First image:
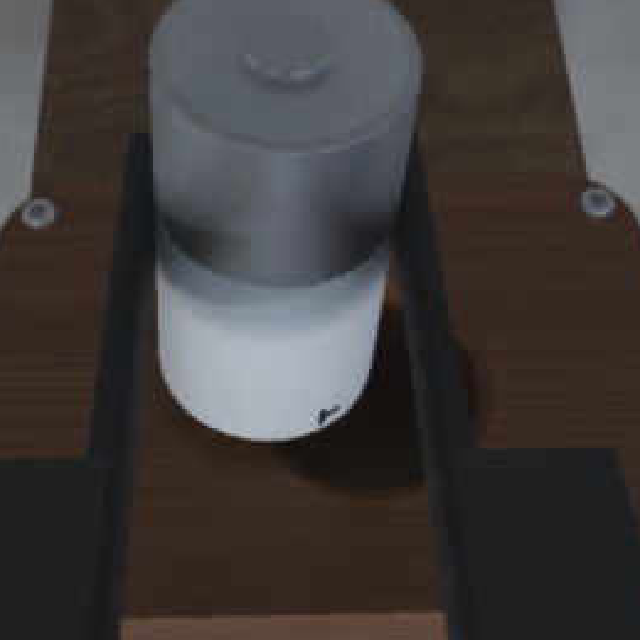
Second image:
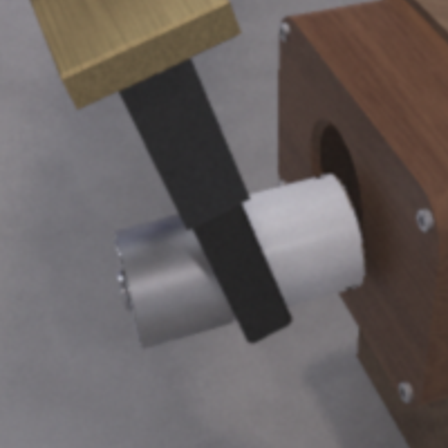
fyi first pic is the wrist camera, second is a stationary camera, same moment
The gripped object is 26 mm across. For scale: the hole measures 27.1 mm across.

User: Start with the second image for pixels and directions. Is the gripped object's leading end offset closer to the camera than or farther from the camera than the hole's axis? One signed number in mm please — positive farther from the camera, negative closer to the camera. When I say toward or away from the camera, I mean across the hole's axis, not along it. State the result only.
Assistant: -7.1
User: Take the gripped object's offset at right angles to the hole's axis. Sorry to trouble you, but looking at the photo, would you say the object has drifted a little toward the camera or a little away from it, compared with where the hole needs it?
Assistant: toward
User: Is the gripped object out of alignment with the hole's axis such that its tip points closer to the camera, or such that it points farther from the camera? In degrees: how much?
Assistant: 5.4 degrees closer
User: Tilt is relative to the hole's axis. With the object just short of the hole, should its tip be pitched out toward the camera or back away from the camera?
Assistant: Back away from the camera
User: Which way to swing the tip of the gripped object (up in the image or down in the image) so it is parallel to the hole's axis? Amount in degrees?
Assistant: 0.9 degrees down
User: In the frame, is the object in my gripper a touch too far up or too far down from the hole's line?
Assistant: down
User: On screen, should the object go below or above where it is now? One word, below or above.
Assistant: above
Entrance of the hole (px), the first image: (369, 382)
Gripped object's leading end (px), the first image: (265, 349)
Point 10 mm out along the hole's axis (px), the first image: (372, 340)
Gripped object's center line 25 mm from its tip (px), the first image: (274, 219)
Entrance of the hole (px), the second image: (335, 182)
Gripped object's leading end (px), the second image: (345, 229)
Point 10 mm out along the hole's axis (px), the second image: (295, 192)
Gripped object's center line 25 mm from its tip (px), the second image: (238, 259)
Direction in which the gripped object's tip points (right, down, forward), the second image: [0.94, -0.22, 0.26]
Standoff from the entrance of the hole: 2.8 mm
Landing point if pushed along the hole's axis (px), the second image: (356, 226)
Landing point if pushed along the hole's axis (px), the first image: (265, 360)
